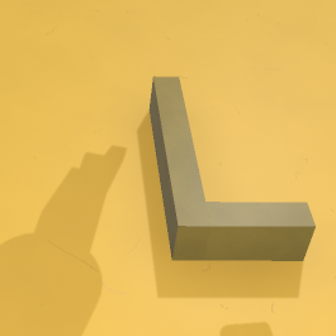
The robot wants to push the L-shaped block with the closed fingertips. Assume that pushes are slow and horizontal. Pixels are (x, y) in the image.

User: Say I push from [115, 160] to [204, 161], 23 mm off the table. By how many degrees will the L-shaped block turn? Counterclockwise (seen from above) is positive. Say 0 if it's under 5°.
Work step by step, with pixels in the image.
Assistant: In the image, it goes mostly right.
The center of mass is at [197, 179]. Projected to the push's height, it's at [199, 171].
The push's line passes above the center of mass.
Pushing right, above the center of mass, turns it clockwise.
Answer: -17
